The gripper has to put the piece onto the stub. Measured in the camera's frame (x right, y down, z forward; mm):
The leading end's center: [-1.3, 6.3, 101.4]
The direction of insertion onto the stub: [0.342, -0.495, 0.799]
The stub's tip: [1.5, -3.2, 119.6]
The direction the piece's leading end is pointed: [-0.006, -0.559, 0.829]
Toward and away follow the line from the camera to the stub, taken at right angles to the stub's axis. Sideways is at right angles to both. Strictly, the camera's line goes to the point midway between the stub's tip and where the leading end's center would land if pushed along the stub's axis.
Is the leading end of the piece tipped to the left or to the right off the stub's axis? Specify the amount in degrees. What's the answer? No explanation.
19° left
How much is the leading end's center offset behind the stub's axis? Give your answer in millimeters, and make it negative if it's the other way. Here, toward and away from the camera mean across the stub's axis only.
-3.5
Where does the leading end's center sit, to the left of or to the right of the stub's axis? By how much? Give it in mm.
3.2 mm right
